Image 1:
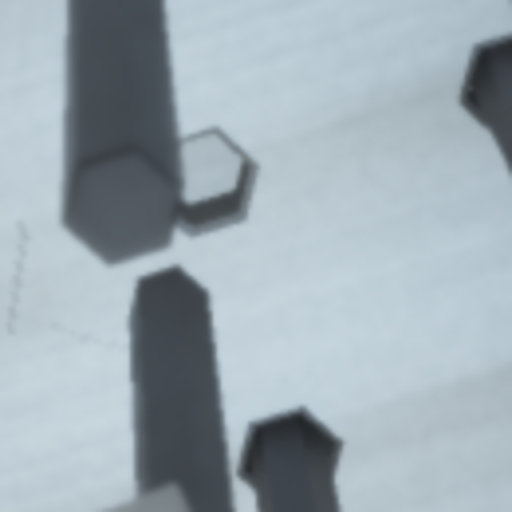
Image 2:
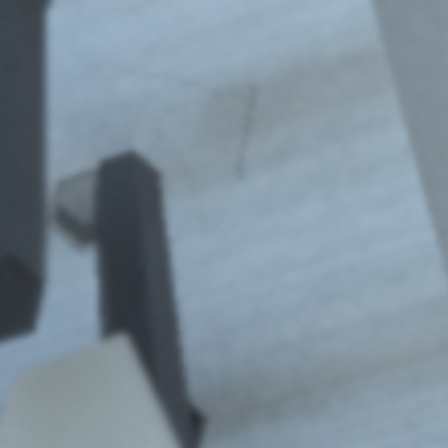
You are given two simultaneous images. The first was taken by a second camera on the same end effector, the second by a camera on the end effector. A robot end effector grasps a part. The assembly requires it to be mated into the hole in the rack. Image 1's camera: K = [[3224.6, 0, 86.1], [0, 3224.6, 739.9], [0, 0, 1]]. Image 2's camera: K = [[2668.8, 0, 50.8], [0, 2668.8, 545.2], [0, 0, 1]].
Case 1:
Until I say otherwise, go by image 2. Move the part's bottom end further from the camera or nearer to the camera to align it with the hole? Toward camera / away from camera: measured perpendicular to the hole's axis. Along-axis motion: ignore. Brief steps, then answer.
Image 2: tip at [126, 181], hole at [92, 211]
Image 1: tip at [168, 303], hole at [203, 182]
Let g be the gap along the axis, d the offset away from image 2's camera, and s the offset to the right in image 2
s ≈ 2.0 mm
In image 2 it looks -1.6 mm out along the axis: 0.3 g + 0.95 d - 0.02 s = -1.6
In image 1 it looks 5.2 mm out along the axis: 0.26 g - 0.96 d - 0.06 s = 5.2
Solving: g = 6.6 mm, d = -3.7 mm
Answer: further
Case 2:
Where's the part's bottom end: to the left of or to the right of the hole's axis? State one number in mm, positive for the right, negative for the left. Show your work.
Tip at [126, 181], hole at [92, 211]
Gap along the axis ≈ 6.8 mm
Pushed straight in, it lands at [123, 147]
Its miss has a component of 35.0 px to the right
Scale that way ≈ 17.18 px/mm
Offset = 35.0 / 17.18 = 2.0 mm
Answer: 2.0
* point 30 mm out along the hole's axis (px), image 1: [228, 381]
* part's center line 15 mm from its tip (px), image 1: [177, 408]
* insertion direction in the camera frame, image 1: [0.00, -0.42, 0.91]
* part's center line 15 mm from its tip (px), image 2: [133, 267]
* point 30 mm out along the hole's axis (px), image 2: [100, 398]
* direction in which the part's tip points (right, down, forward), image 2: [0.00, -0.42, 0.91]
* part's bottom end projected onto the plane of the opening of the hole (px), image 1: [165, 261]
